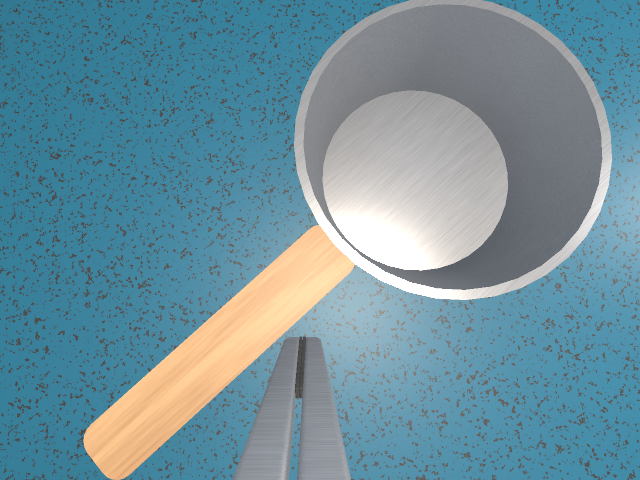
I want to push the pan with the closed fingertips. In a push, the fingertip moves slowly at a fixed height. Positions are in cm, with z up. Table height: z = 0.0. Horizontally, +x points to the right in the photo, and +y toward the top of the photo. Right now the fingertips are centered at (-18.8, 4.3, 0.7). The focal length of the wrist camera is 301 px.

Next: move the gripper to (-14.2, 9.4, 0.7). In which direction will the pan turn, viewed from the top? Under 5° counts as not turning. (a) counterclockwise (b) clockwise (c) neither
a

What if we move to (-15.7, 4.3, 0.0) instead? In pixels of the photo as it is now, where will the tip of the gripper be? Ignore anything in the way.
(365, 337)
